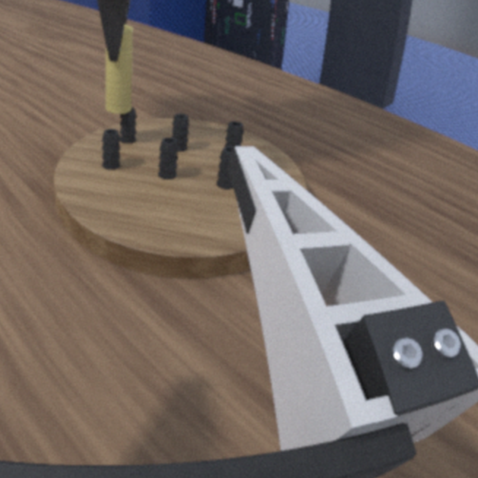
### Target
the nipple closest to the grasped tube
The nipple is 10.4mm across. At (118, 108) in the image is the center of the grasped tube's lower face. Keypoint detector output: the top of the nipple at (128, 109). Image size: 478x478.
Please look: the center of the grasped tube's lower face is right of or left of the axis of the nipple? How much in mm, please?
Left, 6 mm
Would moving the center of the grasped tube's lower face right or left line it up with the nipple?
Right
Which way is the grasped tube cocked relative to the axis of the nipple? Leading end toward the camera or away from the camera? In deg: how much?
Toward, 1 degree
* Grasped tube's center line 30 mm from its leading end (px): (119, 59)
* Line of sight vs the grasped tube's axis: 67 degrees
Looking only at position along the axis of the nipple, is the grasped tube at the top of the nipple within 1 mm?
Yes
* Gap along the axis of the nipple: 0 mm
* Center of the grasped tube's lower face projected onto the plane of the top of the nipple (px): (118, 109)
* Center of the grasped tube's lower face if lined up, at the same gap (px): (128, 108)
